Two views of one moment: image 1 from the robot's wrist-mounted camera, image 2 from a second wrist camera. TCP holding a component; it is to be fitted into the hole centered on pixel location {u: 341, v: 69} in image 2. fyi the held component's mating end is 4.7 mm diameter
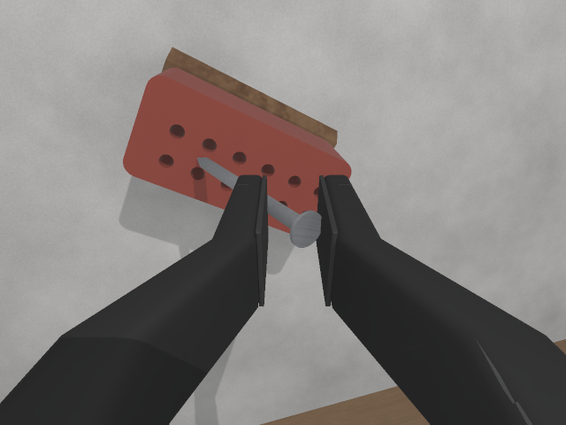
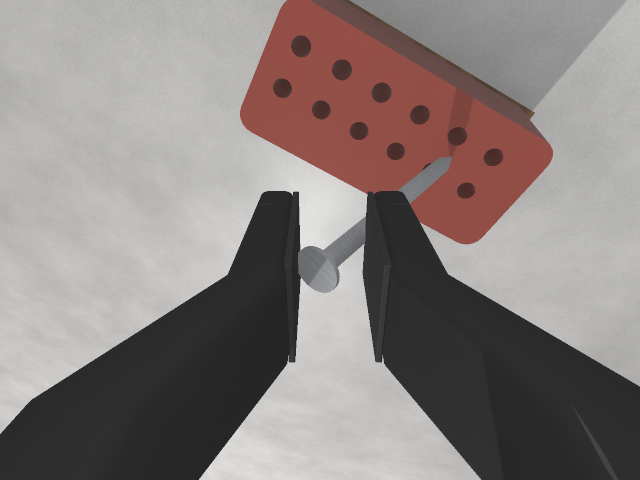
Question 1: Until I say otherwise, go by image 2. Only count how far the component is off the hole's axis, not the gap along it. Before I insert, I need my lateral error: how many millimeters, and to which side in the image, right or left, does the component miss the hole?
31 mm, right

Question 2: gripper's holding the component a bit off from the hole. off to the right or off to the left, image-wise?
to the right

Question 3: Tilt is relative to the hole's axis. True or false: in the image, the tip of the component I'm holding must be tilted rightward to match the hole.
False

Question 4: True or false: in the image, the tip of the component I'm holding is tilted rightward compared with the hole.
True

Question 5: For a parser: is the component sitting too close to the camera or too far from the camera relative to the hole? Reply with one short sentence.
It is too far from the camera.

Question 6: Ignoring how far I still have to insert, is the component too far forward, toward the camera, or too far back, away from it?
It's too far back.

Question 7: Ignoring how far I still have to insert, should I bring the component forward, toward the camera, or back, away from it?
I should bring it forward.
